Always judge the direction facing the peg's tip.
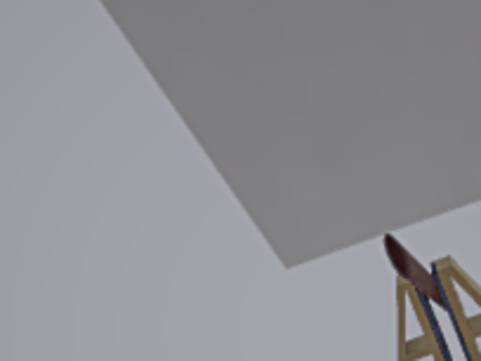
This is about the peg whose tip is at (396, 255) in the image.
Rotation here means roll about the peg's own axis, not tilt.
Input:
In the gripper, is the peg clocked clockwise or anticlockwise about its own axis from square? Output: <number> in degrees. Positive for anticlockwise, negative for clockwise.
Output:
7
